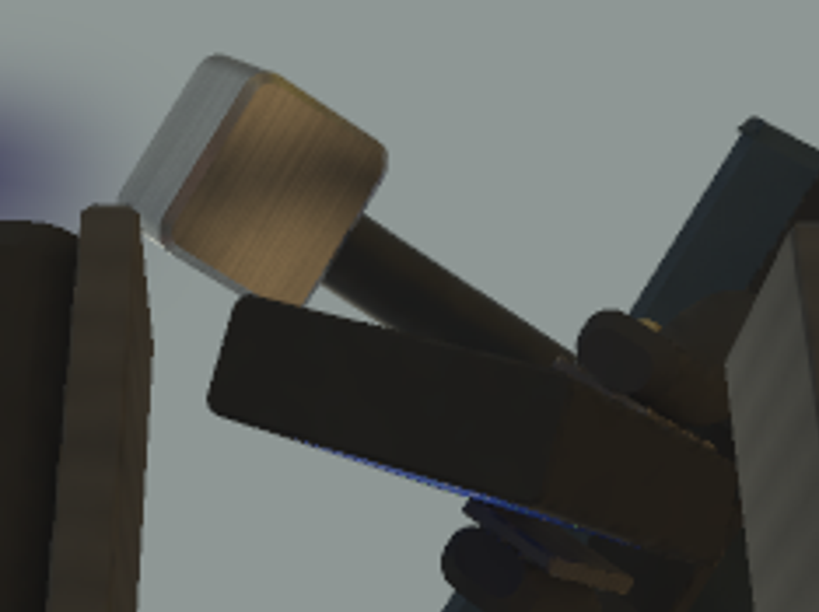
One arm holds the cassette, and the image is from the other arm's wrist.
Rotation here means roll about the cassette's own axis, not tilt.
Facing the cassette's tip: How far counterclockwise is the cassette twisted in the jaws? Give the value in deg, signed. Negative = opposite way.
18

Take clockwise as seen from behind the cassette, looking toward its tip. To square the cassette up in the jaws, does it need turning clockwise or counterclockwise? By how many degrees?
18° counterclockwise

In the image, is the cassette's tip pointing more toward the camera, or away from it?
Toward

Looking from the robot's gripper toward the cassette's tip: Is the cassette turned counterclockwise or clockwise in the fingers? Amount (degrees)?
18° clockwise

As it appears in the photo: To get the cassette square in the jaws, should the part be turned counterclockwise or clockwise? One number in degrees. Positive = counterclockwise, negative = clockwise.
-18
